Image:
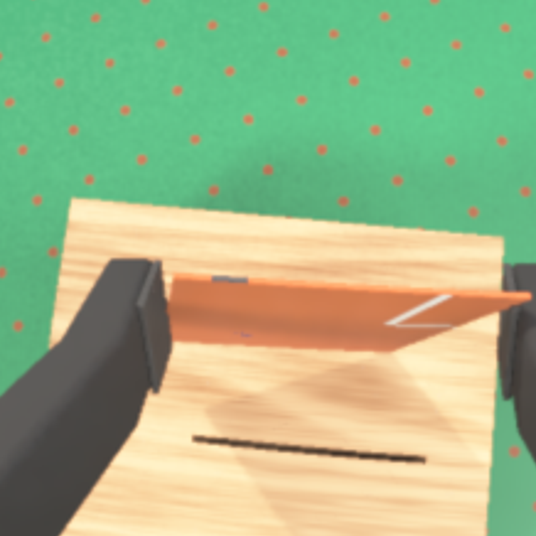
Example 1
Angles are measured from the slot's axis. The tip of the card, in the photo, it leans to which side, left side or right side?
left
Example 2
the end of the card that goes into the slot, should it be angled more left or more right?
right
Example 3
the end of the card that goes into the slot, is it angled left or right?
left
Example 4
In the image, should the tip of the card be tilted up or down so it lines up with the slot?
down
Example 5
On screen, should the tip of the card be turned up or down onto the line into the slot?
down
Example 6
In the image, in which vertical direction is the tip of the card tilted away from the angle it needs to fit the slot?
Up
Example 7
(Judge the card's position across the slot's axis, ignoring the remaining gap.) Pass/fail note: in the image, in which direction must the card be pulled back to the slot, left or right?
Right
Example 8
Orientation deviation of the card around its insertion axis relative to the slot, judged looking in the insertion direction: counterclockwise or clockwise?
counterclockwise
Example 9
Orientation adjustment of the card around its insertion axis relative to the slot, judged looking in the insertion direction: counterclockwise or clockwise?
clockwise
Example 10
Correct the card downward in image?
Yes
